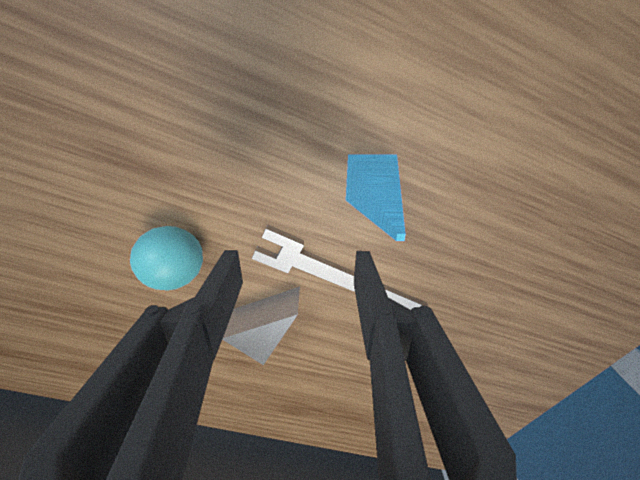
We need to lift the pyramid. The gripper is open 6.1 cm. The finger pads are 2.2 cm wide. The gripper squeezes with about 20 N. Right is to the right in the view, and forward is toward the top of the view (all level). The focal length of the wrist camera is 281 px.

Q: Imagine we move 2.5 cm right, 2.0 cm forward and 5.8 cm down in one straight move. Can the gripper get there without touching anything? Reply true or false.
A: false
